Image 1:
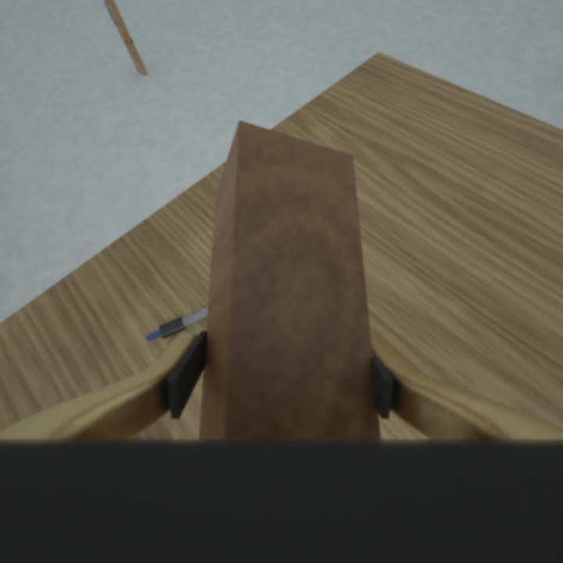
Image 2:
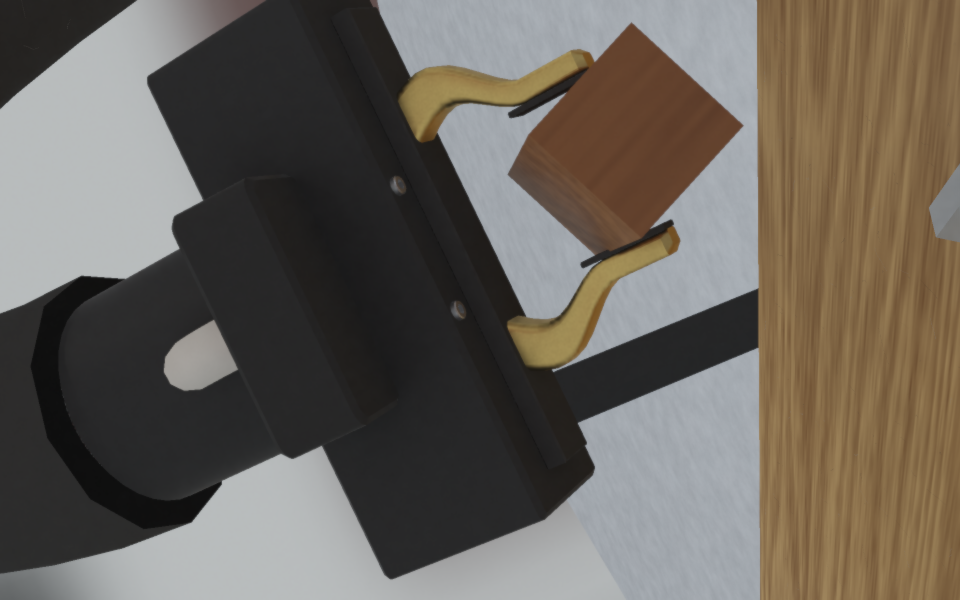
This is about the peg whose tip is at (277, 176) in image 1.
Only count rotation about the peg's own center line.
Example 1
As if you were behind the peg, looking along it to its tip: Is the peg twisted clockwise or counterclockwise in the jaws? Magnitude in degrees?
22° clockwise
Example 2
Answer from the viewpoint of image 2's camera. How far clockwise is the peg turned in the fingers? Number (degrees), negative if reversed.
-22
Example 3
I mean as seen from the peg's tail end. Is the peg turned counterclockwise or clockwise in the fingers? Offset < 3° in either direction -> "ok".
Clockwise
